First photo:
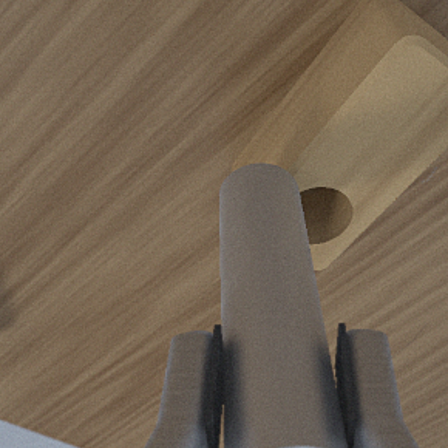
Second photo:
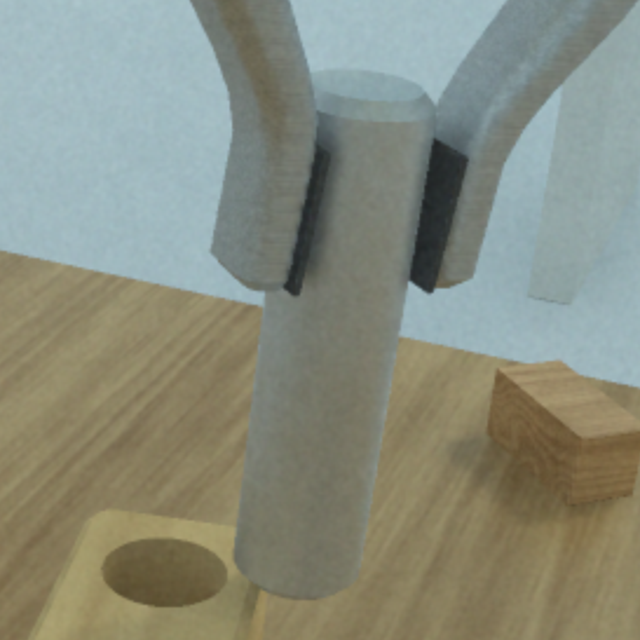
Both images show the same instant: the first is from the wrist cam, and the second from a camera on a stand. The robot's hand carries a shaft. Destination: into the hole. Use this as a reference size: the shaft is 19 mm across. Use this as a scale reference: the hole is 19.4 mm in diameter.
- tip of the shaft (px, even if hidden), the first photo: [258, 191]
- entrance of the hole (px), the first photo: [316, 216]
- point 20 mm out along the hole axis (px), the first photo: [331, 270]
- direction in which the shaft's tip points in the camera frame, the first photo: [-0.11, -0.65, 0.75]
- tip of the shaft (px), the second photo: [294, 572]
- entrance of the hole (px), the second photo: [164, 571]
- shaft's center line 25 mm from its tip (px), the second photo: [316, 423]
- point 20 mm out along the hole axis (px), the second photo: [170, 457]
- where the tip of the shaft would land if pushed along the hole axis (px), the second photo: [292, 594]
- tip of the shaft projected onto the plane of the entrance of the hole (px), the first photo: [257, 181]

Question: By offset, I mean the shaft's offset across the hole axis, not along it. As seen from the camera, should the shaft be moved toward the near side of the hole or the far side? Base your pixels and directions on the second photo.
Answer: far

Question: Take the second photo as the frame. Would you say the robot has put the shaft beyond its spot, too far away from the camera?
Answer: No

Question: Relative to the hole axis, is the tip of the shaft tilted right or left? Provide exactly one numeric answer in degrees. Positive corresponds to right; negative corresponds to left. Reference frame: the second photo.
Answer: -2

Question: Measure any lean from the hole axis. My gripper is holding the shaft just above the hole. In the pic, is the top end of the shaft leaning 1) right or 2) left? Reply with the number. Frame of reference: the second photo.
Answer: 1

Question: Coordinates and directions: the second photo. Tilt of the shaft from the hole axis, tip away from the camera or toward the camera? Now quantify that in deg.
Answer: 1° toward
